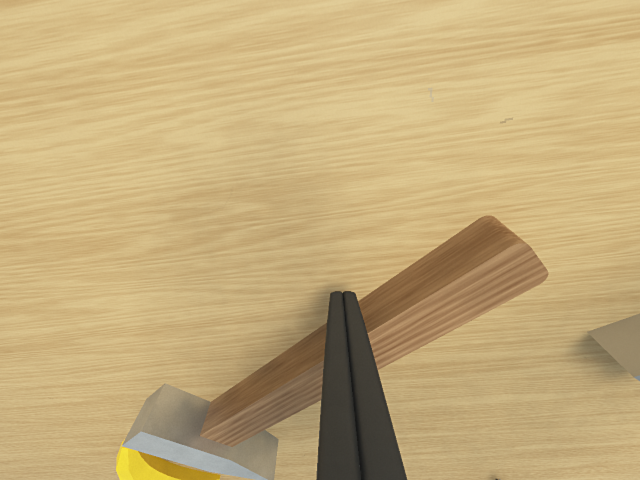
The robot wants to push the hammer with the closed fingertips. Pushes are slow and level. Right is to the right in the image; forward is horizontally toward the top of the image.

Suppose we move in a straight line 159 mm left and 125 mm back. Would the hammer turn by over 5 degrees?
Yes

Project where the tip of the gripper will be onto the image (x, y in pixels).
(121, 419)

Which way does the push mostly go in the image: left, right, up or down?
left

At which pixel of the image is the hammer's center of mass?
(215, 427)
